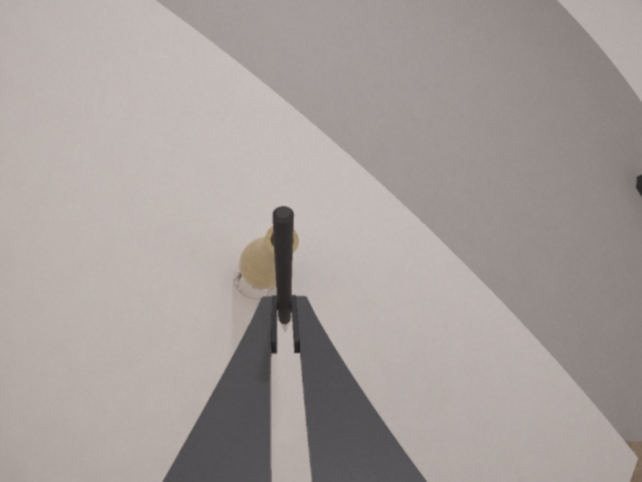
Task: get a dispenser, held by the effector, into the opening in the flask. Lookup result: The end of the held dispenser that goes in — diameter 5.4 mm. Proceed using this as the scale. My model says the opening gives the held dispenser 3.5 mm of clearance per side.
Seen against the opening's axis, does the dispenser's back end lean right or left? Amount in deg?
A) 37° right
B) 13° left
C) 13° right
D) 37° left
B
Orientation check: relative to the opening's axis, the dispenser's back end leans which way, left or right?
left
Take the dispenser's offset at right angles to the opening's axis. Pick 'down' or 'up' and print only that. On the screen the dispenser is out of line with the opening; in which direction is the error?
down
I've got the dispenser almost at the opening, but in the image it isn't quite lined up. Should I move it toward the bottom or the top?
top
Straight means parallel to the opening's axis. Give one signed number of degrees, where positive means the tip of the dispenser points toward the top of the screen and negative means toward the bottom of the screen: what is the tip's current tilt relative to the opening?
-15
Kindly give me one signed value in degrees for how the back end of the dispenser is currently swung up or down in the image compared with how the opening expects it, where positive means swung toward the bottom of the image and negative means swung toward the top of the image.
-15°
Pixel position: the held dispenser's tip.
(285, 331)
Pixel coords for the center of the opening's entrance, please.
(282, 239)
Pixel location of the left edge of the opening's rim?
(270, 238)
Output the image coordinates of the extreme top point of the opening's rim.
(282, 228)
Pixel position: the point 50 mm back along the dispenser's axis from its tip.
(283, 286)
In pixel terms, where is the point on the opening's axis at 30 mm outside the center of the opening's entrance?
(296, 220)
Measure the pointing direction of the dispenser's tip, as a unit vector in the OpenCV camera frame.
[-0.09, 0.54, 0.84]
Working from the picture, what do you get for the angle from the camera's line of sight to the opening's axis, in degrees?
21°
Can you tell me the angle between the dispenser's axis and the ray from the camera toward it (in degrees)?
18°
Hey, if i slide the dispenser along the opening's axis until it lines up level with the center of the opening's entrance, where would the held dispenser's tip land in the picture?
(282, 331)
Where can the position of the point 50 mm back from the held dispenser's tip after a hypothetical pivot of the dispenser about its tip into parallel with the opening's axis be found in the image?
(316, 324)
